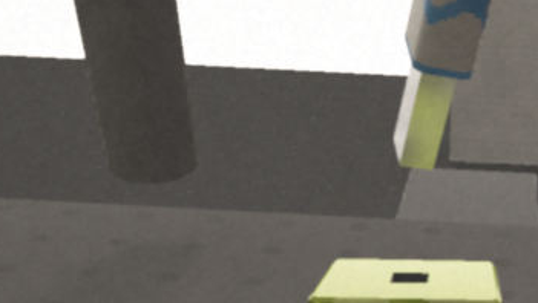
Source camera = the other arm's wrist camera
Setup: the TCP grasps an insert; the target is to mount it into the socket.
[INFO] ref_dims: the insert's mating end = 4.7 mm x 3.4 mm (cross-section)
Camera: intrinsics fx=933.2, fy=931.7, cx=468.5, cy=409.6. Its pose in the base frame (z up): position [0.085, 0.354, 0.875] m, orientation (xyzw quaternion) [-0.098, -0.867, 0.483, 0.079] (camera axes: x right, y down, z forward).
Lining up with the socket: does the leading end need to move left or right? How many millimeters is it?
0 mm
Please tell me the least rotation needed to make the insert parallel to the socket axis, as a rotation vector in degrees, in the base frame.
[27, 7, 2]
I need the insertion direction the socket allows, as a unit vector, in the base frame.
[0.03, 0.20, -0.98]
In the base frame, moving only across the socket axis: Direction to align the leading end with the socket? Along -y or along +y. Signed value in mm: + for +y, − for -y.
5
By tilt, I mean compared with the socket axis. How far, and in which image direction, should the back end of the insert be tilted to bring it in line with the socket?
12° to the left
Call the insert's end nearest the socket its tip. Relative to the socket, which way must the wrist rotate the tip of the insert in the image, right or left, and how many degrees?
Right, 12 degrees
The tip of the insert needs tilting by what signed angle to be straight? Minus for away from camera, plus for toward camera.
+26°
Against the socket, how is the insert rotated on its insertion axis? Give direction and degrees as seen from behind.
Anticlockwise 14°
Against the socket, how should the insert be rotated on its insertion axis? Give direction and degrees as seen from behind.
Clockwise 14°
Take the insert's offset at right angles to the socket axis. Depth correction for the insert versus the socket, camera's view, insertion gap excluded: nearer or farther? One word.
nearer
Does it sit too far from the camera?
Yes.
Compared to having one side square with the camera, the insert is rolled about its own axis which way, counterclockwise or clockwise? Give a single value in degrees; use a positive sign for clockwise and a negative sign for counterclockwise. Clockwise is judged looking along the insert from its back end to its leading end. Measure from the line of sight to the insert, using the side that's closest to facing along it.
-15
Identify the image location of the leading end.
(412, 155)
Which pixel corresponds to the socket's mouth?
(410, 277)
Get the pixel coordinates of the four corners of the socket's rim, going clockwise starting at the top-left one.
(393, 272), (429, 272), (427, 283), (389, 282)
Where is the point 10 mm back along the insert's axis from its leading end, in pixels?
(435, 62)
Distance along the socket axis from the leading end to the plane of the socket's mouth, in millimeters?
11 mm
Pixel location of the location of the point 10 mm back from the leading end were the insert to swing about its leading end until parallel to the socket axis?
(412, 48)
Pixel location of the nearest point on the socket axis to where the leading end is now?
(409, 160)
